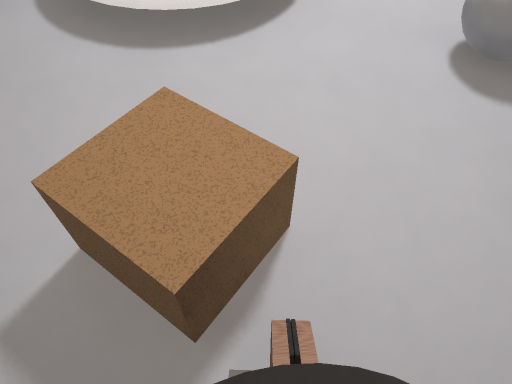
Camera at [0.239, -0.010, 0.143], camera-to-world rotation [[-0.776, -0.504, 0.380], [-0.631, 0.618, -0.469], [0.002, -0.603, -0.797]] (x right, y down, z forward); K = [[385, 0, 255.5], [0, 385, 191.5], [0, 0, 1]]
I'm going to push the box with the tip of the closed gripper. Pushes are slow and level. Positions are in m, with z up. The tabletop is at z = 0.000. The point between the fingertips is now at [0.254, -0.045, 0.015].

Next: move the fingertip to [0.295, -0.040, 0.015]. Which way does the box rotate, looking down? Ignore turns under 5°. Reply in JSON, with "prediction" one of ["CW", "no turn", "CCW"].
{"prediction": "CW"}
